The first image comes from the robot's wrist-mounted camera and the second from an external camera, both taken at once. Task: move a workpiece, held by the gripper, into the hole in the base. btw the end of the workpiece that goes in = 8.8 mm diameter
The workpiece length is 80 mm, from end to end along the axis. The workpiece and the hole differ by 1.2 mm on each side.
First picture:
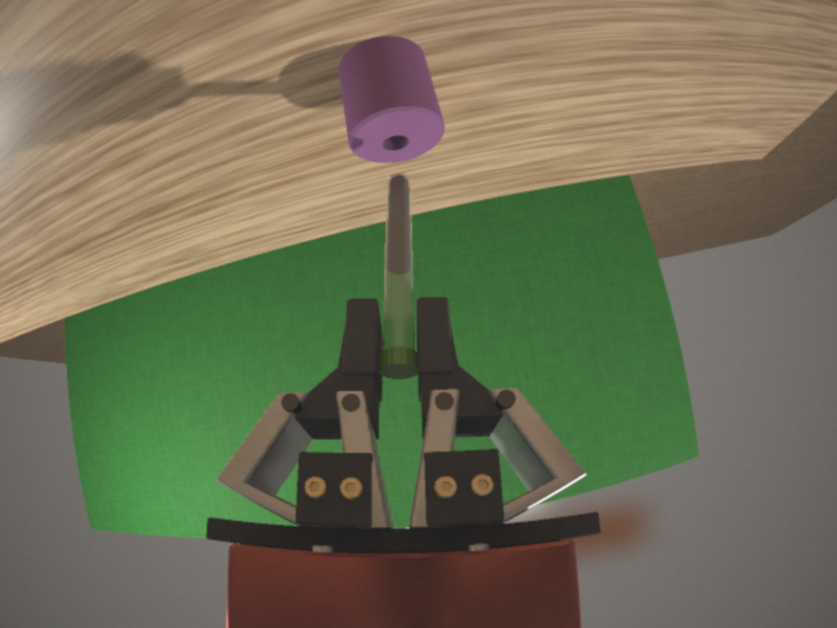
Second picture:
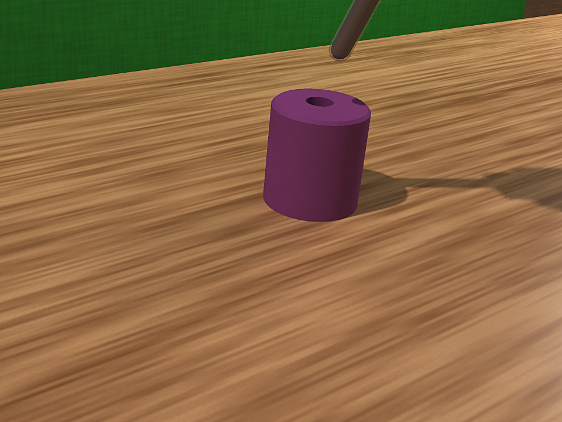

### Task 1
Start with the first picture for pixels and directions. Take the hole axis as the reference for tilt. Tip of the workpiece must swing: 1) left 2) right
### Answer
1

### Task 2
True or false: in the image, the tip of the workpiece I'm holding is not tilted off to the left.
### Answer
True

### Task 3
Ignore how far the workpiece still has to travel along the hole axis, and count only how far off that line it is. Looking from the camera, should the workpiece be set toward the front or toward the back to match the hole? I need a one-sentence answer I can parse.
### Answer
It should be set toward the back.

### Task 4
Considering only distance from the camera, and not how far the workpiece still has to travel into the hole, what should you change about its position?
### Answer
Move it farther from the camera

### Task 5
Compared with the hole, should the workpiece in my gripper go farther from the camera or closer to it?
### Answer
It should go farther from the camera.

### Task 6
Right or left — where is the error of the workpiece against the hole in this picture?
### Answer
Left

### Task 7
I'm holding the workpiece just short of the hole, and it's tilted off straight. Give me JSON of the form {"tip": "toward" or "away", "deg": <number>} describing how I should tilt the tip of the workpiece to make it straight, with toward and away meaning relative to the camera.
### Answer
{"tip": "toward", "deg": 22}

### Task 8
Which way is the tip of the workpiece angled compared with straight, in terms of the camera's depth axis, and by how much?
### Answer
Away from the camera, 22°
